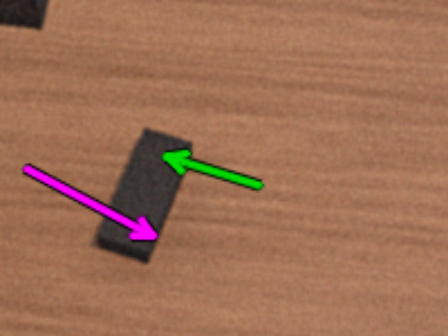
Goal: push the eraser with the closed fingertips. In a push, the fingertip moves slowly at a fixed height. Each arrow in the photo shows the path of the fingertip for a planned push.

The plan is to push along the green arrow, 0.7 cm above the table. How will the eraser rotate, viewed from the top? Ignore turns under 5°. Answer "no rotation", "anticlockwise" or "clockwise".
anticlockwise
